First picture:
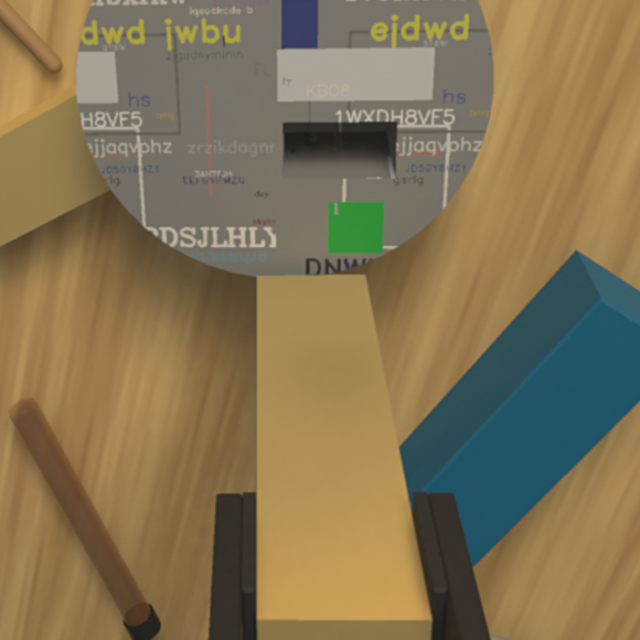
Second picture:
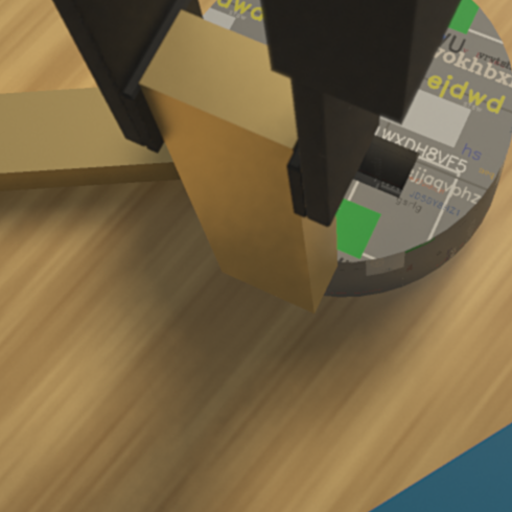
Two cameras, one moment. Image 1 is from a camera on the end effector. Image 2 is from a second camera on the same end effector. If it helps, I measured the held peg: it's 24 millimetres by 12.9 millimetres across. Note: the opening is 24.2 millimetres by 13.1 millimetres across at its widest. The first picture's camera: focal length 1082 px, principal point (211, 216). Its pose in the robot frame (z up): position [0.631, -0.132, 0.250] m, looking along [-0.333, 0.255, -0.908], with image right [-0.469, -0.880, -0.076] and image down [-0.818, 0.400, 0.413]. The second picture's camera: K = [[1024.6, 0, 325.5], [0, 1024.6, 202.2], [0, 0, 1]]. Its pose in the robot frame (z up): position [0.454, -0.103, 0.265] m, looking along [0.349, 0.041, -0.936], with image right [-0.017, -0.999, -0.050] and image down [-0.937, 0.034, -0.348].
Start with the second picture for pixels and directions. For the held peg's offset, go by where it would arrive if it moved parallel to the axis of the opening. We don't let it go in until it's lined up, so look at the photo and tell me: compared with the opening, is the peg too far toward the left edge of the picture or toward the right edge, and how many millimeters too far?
Toward the left edge, 24 mm

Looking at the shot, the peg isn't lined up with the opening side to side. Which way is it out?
Left

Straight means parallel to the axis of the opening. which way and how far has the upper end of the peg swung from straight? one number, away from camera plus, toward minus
-2°

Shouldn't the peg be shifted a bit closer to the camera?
No

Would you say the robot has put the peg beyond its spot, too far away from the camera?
No

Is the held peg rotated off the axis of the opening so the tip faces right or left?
left

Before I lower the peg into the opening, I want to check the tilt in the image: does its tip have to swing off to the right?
Yes

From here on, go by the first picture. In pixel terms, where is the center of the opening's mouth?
(339, 150)

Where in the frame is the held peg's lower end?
(311, 300)

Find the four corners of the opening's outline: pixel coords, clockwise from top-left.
(282, 122), (397, 121), (395, 178), (283, 179)

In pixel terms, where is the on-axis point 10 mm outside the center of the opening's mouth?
(341, 168)

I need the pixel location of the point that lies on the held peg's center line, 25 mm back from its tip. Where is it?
(316, 360)

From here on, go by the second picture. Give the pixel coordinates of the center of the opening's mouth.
(364, 157)

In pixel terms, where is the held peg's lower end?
(279, 268)

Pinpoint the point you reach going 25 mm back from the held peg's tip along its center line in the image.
(272, 237)

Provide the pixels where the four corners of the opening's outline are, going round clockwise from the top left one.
(331, 117), (420, 153), (399, 198), (309, 161)

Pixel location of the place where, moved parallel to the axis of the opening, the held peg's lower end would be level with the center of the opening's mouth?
(280, 271)

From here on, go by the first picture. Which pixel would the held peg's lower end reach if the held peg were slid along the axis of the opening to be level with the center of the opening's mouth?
(310, 294)
